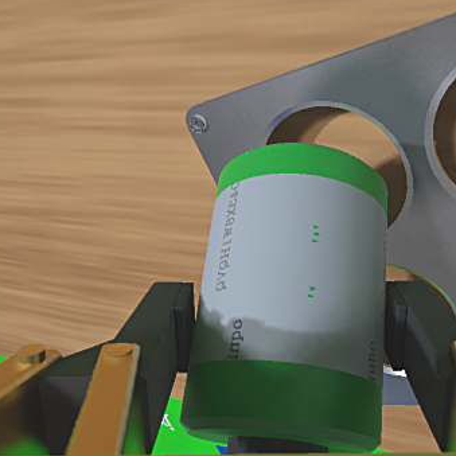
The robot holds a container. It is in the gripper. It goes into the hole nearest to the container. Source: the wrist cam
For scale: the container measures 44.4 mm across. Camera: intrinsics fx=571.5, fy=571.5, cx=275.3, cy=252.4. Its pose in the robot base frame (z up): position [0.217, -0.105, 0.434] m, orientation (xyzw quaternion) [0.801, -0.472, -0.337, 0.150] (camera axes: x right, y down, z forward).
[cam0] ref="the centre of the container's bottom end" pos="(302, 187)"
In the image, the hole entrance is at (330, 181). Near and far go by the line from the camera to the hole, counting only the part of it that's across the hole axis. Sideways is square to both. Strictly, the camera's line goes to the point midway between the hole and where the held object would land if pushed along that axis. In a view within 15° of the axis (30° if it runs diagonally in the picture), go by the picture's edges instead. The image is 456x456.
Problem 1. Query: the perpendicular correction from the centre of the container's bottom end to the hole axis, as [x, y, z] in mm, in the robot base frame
[-9.0, -4.1, 0.0]
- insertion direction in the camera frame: [0.40, -0.56, 0.73]
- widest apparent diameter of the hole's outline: 152 px
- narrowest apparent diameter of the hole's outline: 128 px
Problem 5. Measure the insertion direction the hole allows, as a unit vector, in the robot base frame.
[0.00, 0.00, -1.00]
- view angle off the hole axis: 34°
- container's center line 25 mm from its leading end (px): (294, 274)
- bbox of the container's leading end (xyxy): [227, 142, 379, 222]
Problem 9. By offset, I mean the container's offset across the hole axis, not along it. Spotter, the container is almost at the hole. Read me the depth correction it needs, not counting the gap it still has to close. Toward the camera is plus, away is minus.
-8.4 mm
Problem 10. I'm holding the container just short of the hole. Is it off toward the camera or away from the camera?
It's off toward the camera.
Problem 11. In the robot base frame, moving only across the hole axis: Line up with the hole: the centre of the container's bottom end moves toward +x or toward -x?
-x
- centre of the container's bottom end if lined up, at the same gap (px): (303, 218)
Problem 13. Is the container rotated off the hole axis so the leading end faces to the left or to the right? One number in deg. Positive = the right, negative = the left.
-27
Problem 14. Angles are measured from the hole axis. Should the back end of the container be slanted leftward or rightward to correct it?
It should be slanted leftward.
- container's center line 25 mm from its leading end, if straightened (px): (264, 237)
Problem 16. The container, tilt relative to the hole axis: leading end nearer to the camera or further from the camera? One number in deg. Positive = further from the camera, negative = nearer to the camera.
-20
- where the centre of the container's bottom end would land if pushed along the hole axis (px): (330, 151)
